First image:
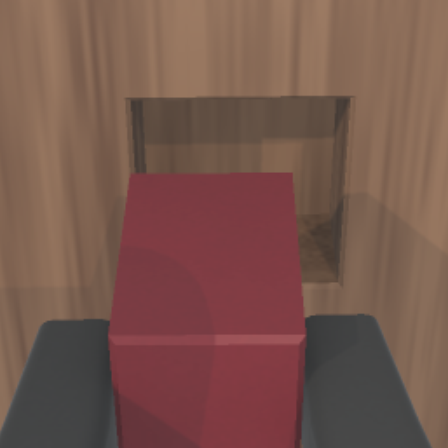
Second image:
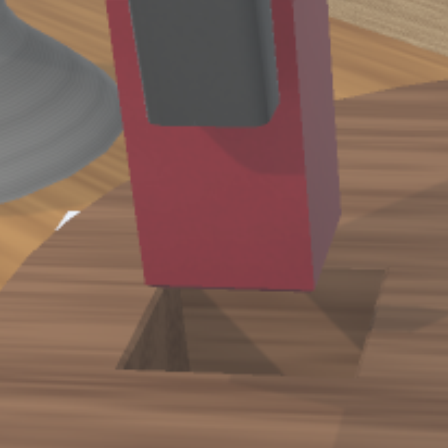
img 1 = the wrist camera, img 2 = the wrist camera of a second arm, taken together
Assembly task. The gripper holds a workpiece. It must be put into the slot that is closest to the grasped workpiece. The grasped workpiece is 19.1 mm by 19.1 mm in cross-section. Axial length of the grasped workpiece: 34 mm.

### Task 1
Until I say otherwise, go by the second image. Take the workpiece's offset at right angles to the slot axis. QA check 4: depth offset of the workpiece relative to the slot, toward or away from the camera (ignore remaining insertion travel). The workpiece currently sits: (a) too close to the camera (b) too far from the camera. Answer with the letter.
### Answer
a

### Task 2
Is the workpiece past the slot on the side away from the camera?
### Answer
No

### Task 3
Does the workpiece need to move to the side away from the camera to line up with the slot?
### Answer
Yes

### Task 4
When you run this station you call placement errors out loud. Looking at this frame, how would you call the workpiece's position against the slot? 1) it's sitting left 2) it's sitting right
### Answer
1

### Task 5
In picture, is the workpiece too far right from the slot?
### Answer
No
